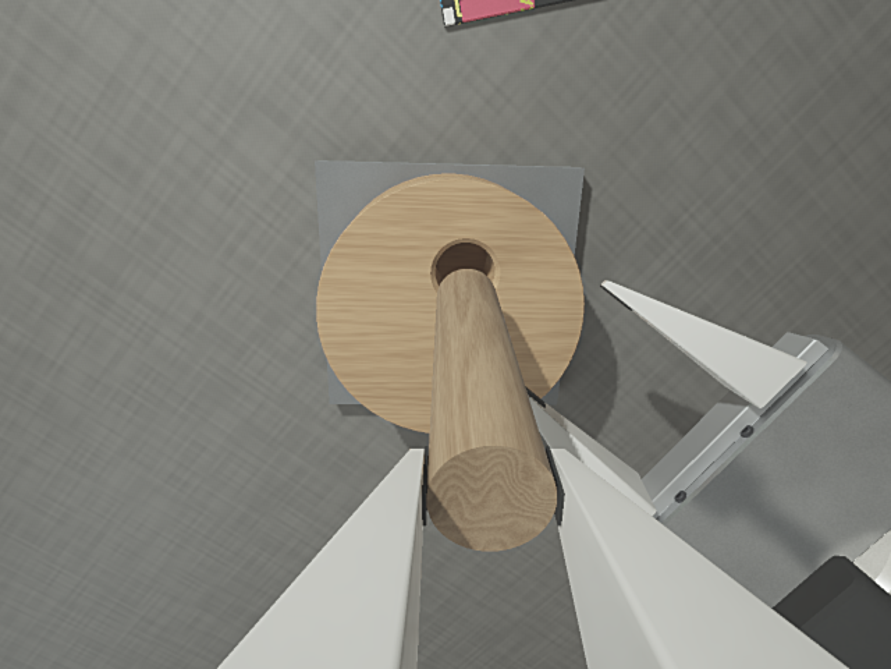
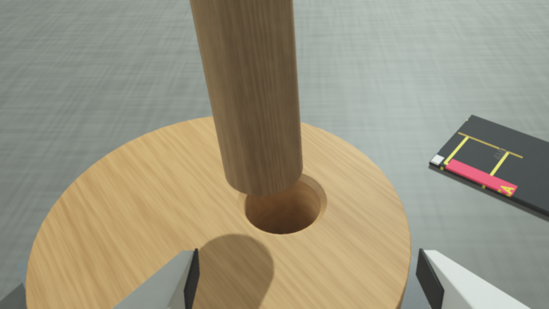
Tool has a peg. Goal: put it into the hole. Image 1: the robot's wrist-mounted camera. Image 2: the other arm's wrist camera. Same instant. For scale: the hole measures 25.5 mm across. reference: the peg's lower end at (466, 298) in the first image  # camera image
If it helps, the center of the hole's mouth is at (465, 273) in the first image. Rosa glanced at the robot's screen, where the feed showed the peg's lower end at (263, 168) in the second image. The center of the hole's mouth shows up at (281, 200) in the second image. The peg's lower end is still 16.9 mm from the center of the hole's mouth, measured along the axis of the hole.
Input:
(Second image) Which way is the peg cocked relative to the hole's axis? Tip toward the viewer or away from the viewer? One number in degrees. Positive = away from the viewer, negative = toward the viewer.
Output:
-1
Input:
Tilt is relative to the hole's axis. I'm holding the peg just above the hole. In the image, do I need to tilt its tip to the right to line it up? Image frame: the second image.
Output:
No
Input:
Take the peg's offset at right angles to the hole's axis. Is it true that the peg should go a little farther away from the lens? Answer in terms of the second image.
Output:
Yes
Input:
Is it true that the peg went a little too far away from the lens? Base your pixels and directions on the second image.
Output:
No
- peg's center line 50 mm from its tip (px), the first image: (472, 348)
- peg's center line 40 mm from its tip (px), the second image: (247, 45)
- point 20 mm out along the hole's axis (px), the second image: (279, 153)
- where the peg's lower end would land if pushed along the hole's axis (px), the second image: (266, 207)
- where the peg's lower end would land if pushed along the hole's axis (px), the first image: (463, 286)
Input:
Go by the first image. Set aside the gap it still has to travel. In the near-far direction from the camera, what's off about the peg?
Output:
It's too far from the camera.
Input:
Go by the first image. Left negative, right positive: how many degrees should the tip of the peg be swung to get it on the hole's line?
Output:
-3°
